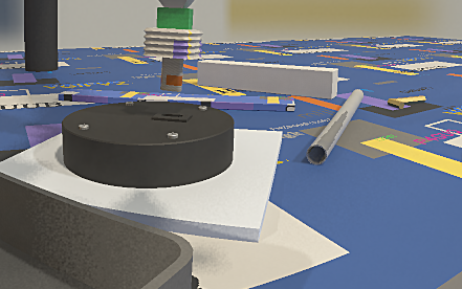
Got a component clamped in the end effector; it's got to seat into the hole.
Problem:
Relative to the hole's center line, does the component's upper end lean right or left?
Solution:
Right
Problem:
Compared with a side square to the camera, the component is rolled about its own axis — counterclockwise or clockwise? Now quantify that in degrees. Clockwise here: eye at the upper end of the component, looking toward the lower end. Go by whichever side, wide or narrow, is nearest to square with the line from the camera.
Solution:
17° clockwise
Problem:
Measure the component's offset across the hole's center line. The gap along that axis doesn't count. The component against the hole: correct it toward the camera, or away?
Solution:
toward the camera
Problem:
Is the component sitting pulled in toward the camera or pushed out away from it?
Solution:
Pushed out away from the camera, 4.4 mm.
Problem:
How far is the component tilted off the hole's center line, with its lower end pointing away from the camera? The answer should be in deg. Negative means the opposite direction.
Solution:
-2
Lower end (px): (170, 90)
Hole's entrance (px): (172, 115)
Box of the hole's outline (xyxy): [161, 113, 183, 117]
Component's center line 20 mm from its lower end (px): (173, 49)
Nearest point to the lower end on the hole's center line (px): (172, 92)
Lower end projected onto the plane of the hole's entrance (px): (170, 113)
